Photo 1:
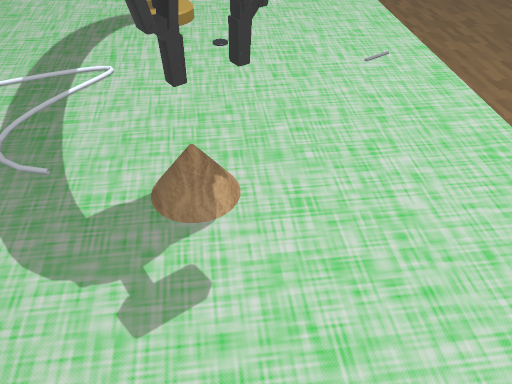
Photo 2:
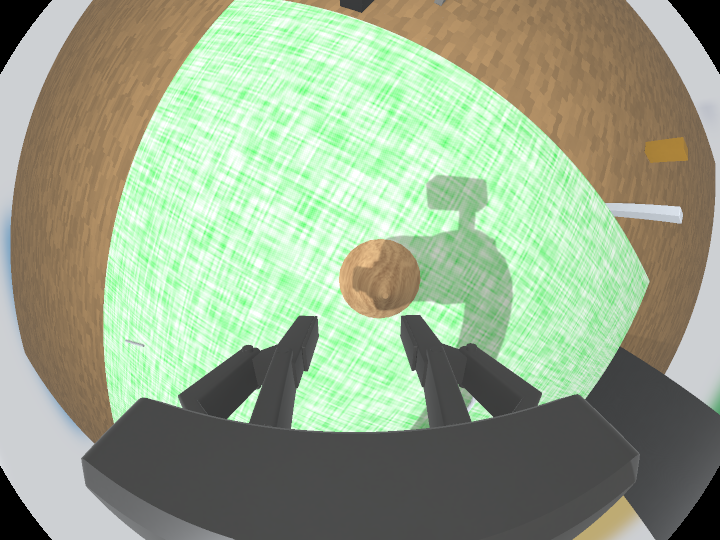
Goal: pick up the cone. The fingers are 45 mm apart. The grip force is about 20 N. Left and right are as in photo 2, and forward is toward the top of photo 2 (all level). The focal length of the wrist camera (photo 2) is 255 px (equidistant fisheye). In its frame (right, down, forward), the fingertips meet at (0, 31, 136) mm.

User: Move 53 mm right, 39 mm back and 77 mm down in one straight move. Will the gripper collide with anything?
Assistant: No

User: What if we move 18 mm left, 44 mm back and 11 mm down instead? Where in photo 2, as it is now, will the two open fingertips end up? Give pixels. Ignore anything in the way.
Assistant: (298, 378) and (366, 380)

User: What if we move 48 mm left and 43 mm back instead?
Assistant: (251, 381) and (318, 387)
